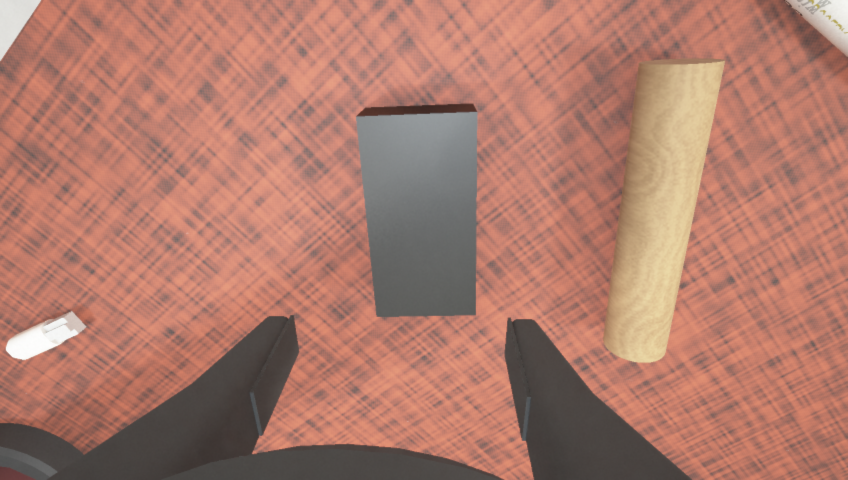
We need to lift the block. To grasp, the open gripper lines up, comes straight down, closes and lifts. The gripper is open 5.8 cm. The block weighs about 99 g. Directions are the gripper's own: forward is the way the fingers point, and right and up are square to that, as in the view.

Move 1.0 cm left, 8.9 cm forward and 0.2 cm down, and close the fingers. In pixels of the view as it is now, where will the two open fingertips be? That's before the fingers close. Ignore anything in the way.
[331, 220] and [457, 221]

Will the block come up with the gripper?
No

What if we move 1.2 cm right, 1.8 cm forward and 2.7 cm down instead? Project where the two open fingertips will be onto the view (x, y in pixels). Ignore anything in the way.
[356, 367] and [528, 369]

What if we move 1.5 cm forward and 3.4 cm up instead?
[296, 200] and [507, 201]

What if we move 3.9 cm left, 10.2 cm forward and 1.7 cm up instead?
[272, 171] and [394, 172]

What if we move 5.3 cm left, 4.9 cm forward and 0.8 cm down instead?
[201, 272] and [349, 273]

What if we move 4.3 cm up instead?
[274, 184] and [518, 184]

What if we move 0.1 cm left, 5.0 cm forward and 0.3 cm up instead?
[330, 247] and [484, 248]

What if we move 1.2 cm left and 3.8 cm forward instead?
[294, 269] and [457, 270]
